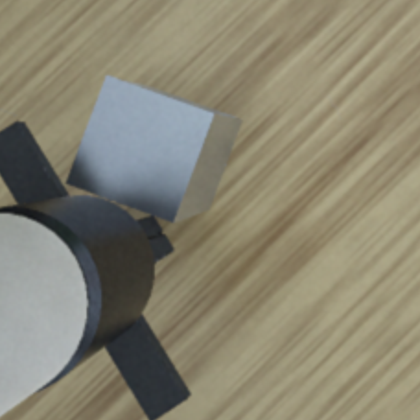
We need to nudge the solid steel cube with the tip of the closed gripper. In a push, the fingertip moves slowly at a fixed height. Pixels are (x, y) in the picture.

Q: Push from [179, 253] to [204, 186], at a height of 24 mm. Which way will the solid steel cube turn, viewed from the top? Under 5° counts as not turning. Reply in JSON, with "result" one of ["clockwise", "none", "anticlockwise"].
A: {"result": "anticlockwise"}
